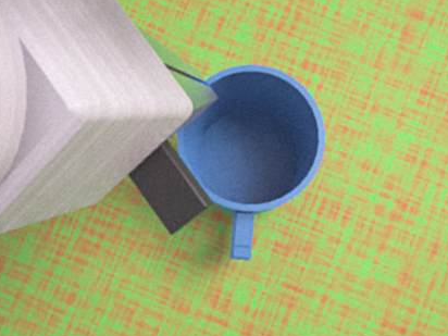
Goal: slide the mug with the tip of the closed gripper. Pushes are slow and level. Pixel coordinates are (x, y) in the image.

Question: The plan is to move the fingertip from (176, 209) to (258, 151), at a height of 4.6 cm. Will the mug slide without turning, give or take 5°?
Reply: Yes
